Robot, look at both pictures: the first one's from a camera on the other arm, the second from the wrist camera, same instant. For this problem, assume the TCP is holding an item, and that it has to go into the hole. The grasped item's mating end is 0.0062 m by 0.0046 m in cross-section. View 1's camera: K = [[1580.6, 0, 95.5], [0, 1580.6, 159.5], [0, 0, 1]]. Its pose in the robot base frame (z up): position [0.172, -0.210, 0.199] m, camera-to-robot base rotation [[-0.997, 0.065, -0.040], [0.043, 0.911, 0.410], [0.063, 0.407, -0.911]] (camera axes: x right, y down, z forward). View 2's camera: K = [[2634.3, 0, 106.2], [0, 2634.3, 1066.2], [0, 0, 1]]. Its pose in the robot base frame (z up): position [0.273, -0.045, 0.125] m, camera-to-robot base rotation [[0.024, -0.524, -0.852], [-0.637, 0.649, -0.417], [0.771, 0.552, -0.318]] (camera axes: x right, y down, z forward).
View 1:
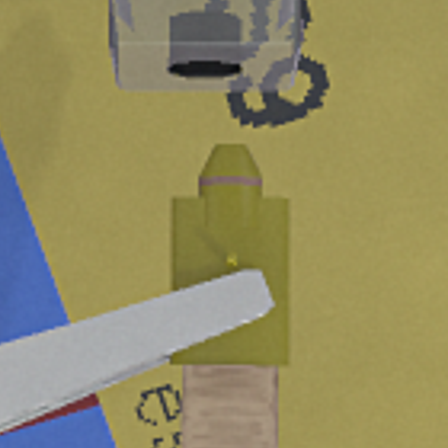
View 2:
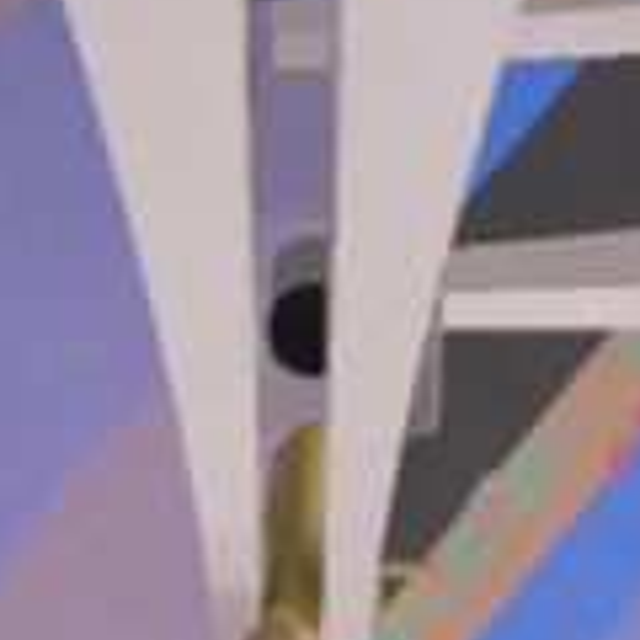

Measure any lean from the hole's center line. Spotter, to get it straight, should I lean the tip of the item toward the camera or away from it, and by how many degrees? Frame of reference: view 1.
Away from the camera, 4.9°
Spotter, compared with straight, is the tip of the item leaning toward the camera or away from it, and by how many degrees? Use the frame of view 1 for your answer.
Toward the camera, 4.9°
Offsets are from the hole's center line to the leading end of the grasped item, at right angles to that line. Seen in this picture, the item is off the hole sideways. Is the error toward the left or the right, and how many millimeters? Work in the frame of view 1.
Toward the right, 3 mm
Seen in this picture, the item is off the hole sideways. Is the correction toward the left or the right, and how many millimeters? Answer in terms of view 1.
Toward the left, 3 mm
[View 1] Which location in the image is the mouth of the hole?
(204, 69)
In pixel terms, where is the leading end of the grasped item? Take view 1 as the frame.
(230, 145)
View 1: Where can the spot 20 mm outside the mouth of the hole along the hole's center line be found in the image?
(203, 273)
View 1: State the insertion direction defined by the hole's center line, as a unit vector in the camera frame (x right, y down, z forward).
[0.02, -0.97, 0.22]
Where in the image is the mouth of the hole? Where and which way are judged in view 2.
(313, 331)
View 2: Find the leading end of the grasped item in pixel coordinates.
(313, 440)
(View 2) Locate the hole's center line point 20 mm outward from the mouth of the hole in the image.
(315, 544)
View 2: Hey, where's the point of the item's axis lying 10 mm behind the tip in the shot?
(299, 547)
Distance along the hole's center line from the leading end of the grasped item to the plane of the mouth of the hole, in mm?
8 mm
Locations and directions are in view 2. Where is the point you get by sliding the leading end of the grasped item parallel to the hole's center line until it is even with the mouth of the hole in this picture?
(312, 363)
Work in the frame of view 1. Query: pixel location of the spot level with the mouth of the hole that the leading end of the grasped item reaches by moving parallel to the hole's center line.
(230, 70)
